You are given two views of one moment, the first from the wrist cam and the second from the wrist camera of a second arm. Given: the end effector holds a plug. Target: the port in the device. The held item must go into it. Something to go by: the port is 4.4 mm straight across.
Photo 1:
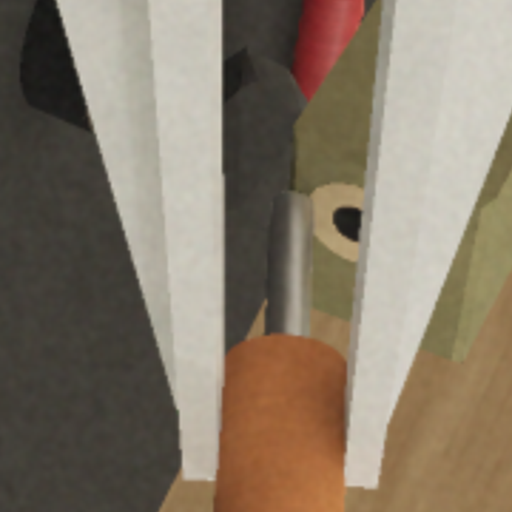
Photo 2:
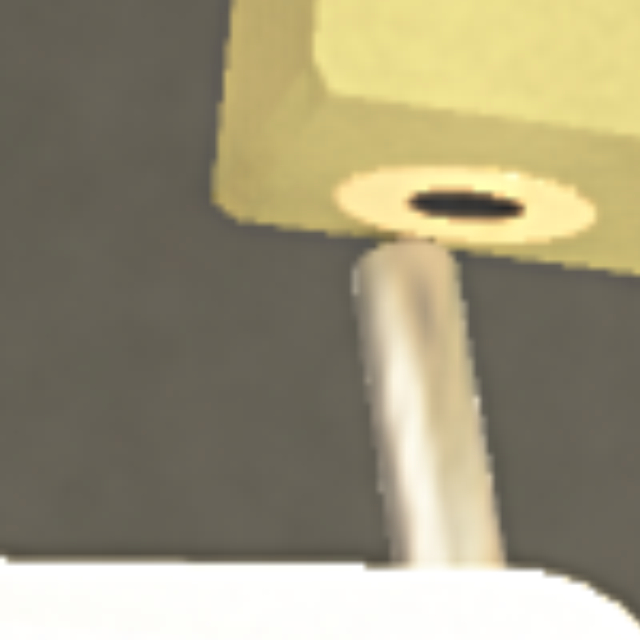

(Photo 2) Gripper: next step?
Tilt the plug's rear end 11° to the left and 21° further from the camera, pivoting on its tip. Move the plug 2 mm to the right and 6 mm nearer to the camera. Then guide it straight in.
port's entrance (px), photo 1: [354, 224]
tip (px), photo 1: [292, 200]
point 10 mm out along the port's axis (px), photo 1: [309, 299]
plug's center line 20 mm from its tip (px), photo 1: [284, 388]
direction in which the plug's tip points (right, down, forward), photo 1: [0.05, -0.87, 0.49]
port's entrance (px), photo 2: [465, 205]
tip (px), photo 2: [401, 258]
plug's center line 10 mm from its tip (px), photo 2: [436, 483]
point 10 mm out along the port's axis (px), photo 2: [444, 475]
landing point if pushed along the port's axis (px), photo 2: [403, 240]
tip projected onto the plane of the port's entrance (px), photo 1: [296, 195]
